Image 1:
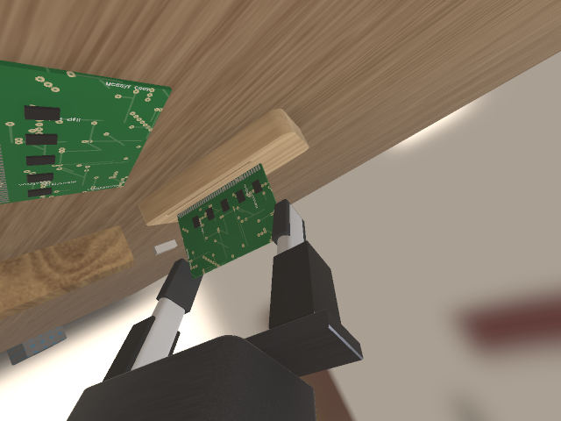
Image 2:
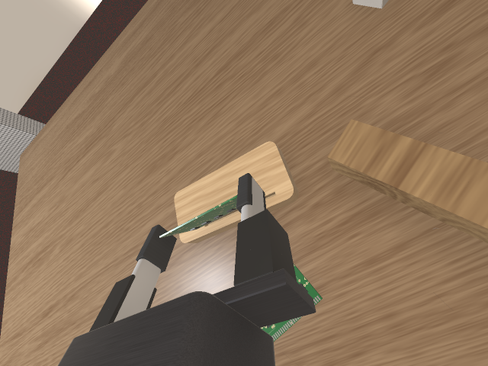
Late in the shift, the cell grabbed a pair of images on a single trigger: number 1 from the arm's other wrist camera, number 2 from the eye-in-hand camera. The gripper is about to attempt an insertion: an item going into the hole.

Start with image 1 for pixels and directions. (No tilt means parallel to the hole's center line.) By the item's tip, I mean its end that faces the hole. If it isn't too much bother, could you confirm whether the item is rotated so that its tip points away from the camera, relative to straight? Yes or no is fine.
Yes
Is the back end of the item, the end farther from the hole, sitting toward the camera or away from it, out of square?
Toward the camera
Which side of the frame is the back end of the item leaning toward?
Left
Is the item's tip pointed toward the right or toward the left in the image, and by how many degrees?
Toward the right, 7.9°
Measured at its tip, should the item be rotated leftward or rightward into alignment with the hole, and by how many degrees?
Leftward, 7.9°
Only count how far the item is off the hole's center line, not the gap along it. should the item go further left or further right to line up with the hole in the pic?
further left
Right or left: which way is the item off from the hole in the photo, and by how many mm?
Right, 6.4 mm
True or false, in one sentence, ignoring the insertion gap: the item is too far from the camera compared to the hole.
False, it is not too far from the camera.
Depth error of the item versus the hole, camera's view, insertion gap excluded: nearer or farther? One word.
nearer
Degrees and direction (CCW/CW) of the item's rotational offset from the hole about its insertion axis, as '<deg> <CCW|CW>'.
2.5 CCW
